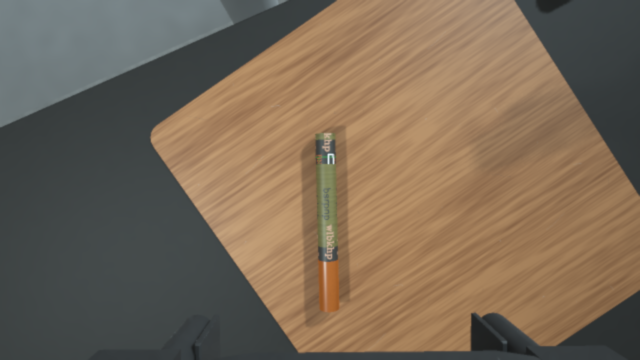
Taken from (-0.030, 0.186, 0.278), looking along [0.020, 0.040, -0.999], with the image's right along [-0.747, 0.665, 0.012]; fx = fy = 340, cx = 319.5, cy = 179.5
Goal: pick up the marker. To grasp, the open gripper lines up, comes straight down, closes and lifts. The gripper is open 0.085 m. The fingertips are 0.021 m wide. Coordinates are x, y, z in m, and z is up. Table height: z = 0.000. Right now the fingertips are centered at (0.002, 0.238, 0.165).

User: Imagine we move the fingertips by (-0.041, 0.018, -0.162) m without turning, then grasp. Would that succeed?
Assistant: No
